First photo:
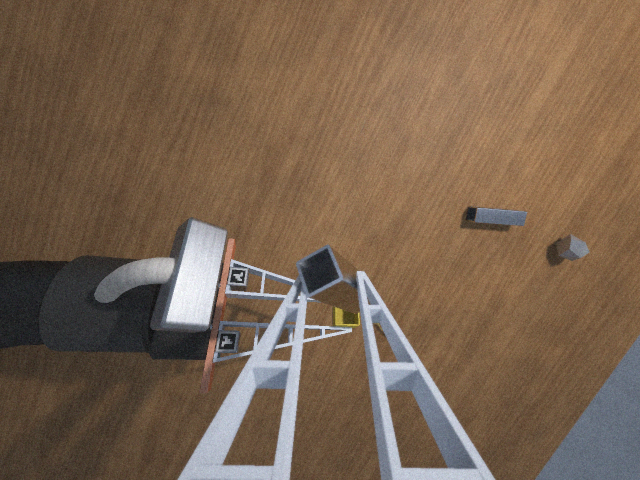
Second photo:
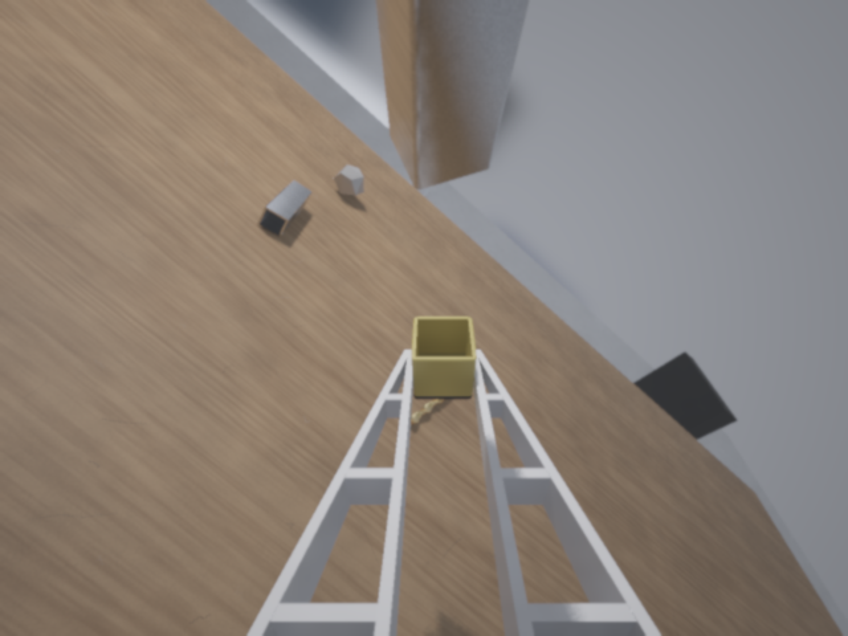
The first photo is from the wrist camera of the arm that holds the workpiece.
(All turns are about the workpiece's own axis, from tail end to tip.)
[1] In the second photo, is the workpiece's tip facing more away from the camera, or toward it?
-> away
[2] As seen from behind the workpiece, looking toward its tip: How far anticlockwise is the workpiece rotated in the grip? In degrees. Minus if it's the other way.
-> +22.7
